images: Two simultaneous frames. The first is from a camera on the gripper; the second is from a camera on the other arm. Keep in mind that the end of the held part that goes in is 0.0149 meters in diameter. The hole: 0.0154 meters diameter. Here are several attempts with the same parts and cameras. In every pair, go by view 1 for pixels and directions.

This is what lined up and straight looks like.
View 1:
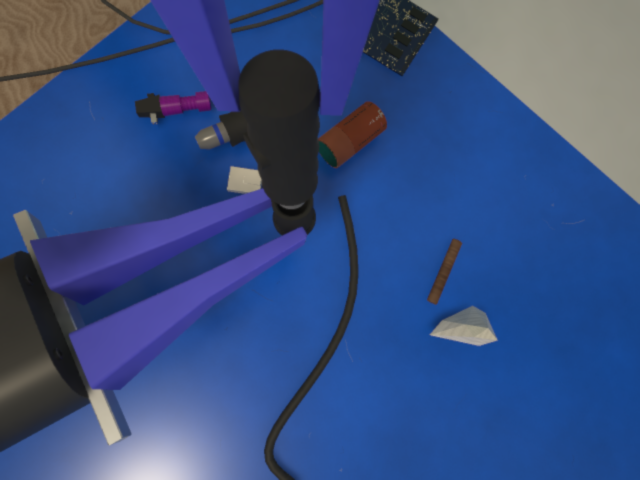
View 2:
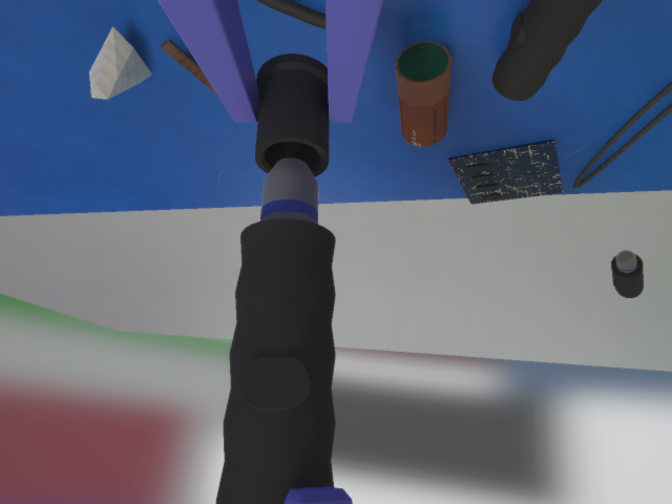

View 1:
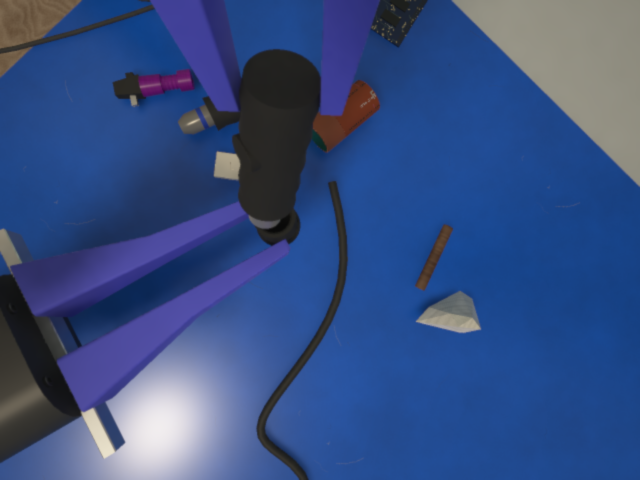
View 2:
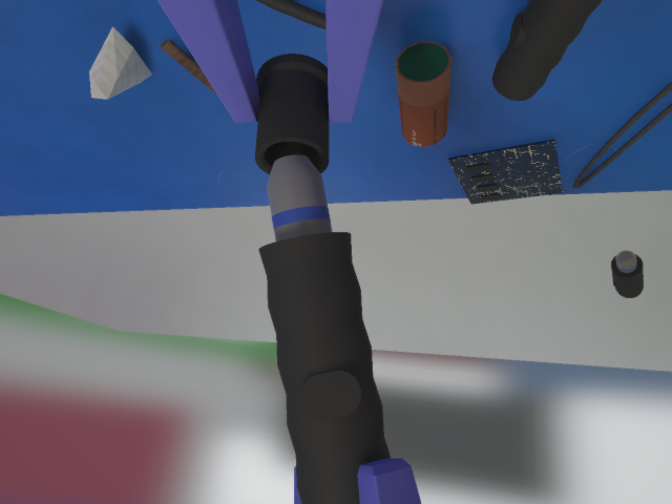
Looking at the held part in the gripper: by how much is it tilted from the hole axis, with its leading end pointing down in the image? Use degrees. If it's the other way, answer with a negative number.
17
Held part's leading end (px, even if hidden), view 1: (264, 219)
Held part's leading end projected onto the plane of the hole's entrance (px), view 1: (265, 220)
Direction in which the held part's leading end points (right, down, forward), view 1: [-0.18, 0.41, 0.89]

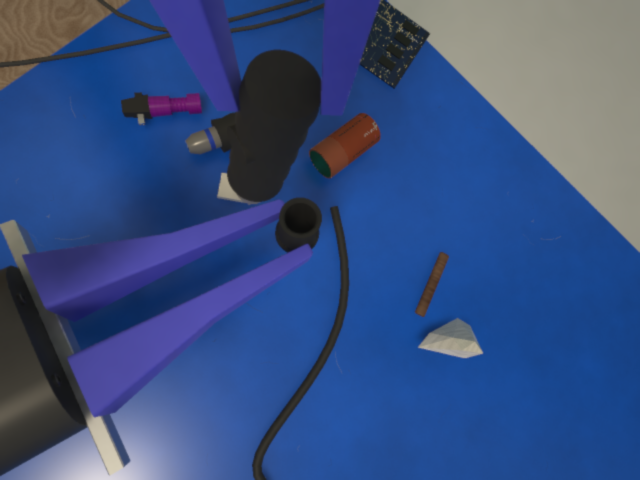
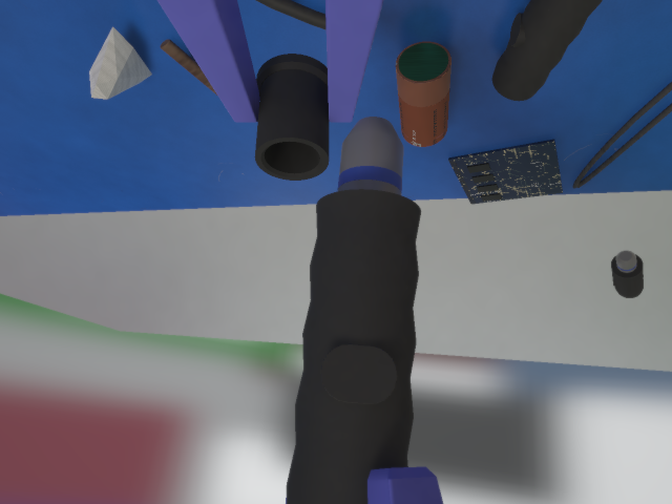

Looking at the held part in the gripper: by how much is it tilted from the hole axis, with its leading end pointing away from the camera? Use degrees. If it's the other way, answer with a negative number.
1
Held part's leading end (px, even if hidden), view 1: (250, 193)
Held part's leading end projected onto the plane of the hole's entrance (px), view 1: (250, 193)
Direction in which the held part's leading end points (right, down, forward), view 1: [-0.26, 0.25, 0.93]

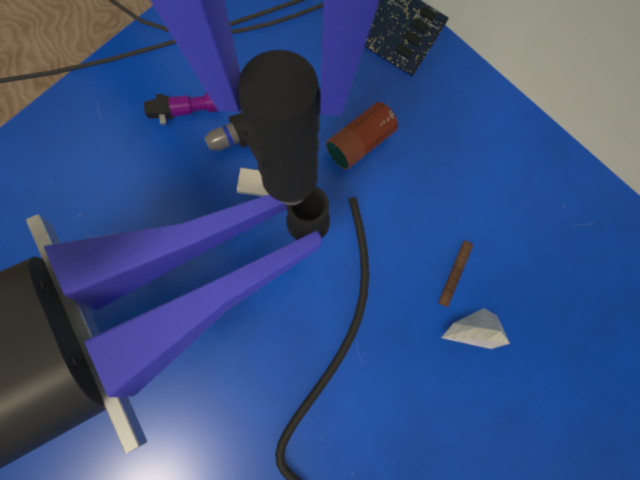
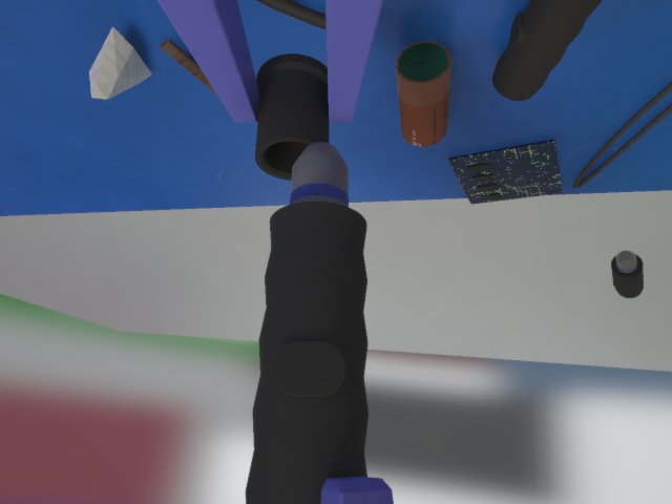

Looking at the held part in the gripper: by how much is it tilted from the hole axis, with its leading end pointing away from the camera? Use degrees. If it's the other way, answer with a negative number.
1
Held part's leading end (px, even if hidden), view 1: (291, 194)
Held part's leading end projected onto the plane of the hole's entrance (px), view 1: (292, 194)
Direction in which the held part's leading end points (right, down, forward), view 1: [-0.02, 0.25, 0.97]

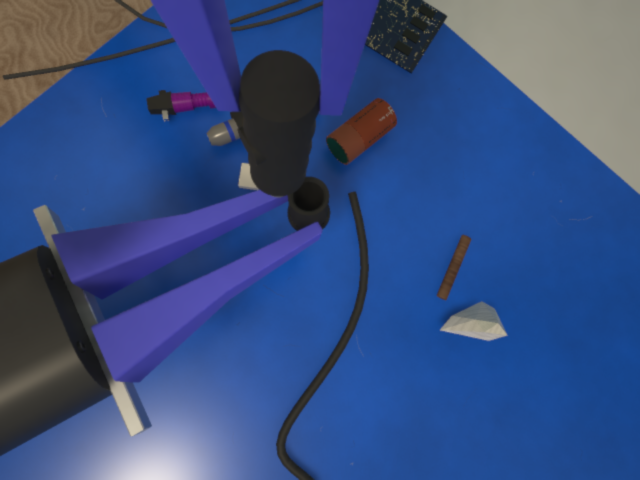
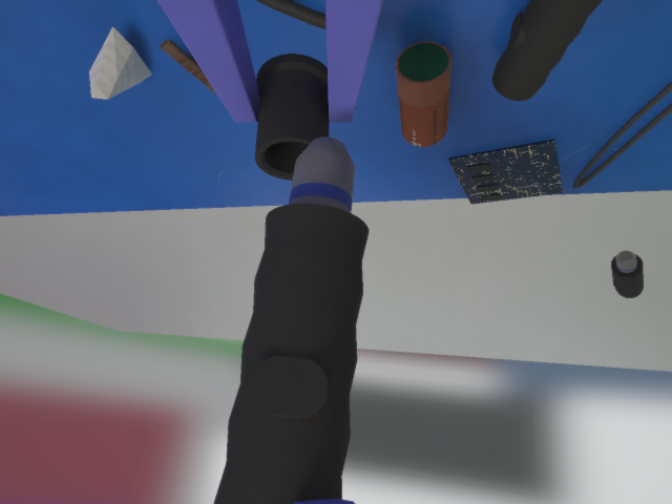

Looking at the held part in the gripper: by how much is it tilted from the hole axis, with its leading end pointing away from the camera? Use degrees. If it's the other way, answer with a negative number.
5
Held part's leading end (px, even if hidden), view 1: (277, 186)
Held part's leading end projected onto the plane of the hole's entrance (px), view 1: (278, 189)
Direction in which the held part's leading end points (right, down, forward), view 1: [-0.10, 0.20, 0.97]
